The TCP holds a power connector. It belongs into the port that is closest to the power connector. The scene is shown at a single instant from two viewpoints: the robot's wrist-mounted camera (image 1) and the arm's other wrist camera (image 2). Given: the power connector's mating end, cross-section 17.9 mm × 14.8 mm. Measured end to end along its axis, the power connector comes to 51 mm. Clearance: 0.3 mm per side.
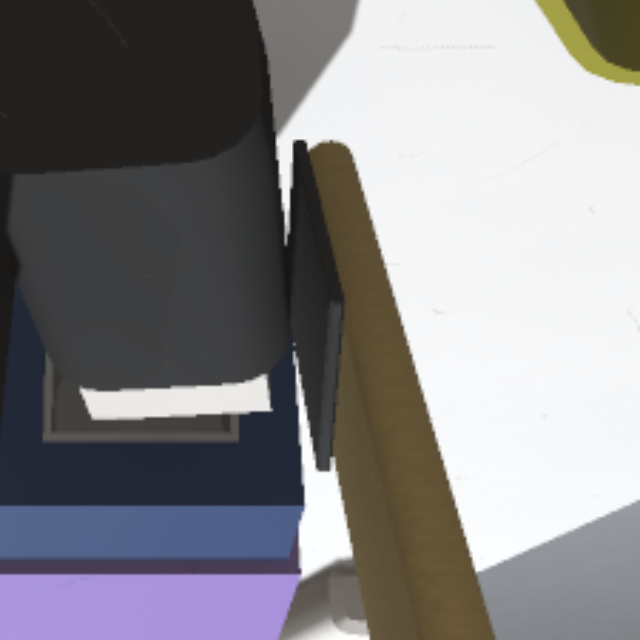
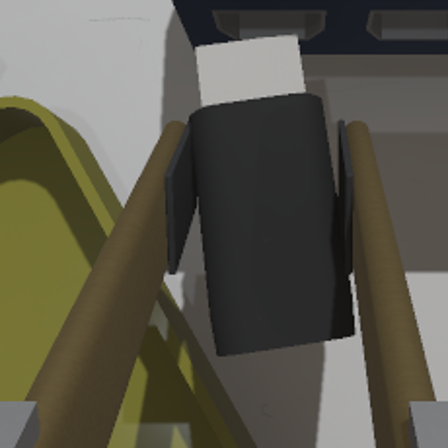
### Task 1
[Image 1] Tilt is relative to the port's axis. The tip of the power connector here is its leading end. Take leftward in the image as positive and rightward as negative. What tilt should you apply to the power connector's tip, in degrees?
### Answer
8°
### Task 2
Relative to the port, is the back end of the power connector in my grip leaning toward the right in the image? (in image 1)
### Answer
No
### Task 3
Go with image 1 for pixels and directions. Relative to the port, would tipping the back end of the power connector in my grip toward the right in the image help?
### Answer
Yes
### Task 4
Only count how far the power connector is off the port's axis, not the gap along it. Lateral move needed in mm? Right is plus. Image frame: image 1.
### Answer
-4.0 mm
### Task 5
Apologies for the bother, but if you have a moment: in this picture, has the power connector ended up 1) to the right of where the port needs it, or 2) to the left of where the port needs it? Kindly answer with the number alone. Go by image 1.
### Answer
1
